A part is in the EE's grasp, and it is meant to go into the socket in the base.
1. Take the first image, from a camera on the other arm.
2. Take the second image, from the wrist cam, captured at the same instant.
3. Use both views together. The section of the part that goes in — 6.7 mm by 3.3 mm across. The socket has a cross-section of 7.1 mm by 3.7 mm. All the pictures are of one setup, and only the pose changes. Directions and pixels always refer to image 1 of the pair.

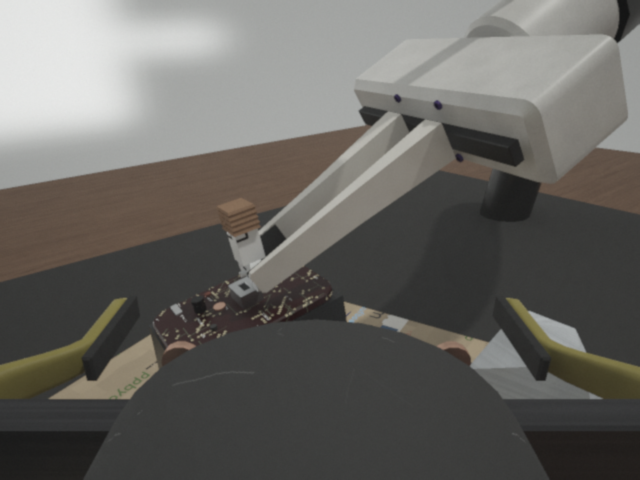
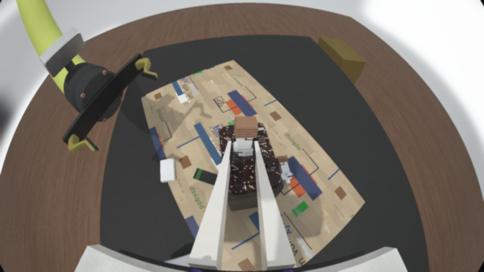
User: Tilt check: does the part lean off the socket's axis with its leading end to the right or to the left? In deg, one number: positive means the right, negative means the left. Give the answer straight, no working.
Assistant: 1
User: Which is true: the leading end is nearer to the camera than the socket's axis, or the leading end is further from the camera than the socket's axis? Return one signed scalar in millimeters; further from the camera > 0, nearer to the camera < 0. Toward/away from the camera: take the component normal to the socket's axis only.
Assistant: -7.0
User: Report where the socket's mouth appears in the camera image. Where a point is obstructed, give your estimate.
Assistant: (244,286)
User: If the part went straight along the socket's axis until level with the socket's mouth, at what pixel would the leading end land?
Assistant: (259,289)
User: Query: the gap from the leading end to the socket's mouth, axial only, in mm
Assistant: 0.4 mm

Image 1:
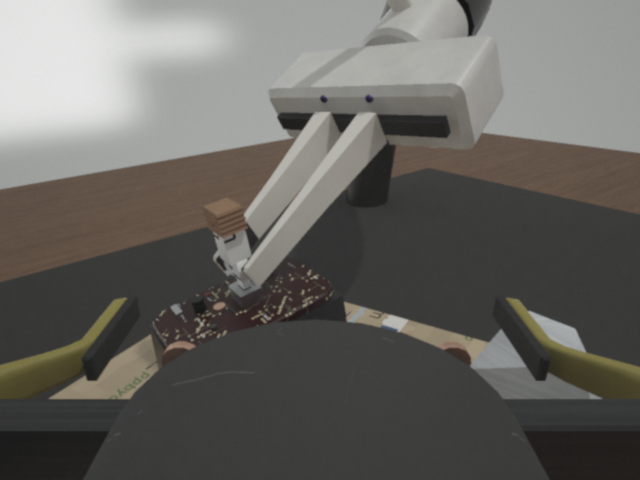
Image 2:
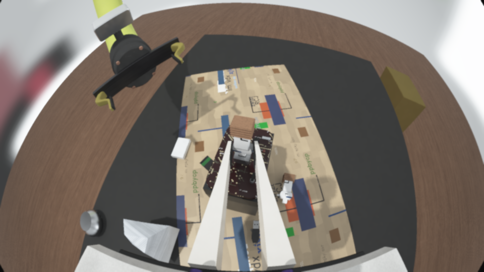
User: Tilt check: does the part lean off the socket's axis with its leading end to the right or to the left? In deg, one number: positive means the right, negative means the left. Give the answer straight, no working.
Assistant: 0
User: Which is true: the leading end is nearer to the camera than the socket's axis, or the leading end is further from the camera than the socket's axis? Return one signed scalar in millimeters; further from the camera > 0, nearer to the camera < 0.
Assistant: 0.1
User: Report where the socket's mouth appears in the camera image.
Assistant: (244,286)
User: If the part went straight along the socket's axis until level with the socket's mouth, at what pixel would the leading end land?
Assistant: (244,286)
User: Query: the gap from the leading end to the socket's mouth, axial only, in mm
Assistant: 0.2 mm

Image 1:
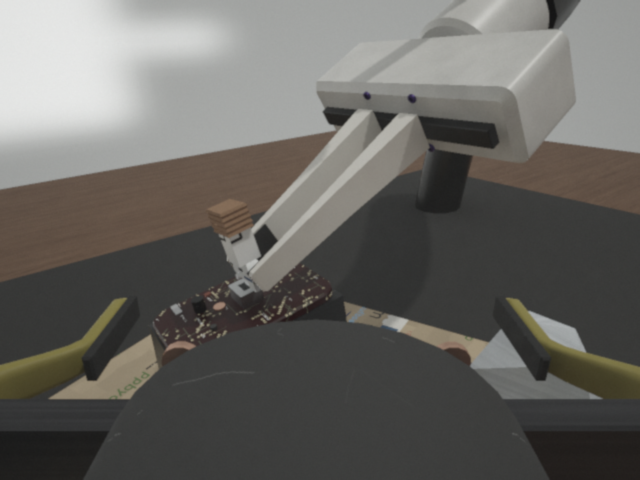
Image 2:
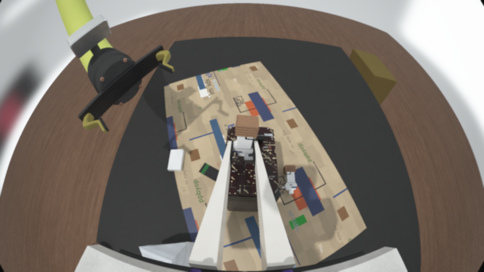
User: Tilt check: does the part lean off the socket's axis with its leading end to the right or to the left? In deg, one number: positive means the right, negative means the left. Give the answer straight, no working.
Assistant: 5
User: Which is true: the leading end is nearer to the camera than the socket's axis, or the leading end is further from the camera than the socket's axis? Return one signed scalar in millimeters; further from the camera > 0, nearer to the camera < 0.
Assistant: -9.5
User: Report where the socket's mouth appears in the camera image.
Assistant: (244,286)
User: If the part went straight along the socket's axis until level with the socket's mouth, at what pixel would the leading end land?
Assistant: (257,292)
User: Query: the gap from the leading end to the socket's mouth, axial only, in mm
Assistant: 2.1 mm
